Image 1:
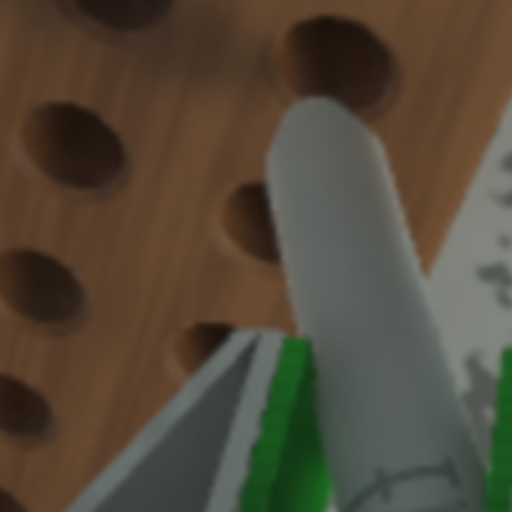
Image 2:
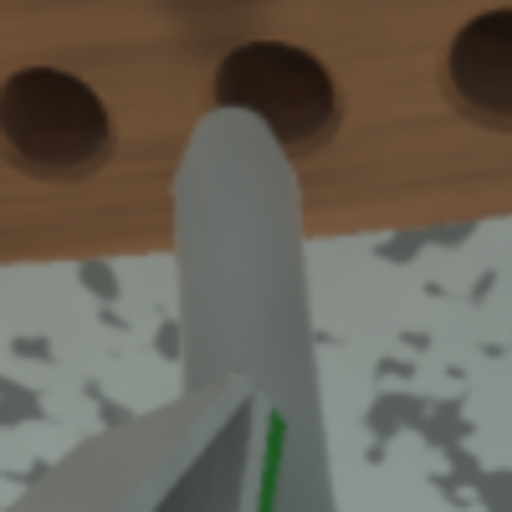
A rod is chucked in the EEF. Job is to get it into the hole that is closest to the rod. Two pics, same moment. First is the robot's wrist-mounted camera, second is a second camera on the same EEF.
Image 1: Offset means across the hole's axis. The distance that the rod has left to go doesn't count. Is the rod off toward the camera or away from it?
away

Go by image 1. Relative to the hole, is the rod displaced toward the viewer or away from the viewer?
Away from the viewer

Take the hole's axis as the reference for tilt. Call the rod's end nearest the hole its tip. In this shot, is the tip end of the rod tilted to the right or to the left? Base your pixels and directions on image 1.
It's tilted to the left.

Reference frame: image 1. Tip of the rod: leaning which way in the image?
Left

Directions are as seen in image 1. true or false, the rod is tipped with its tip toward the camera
false
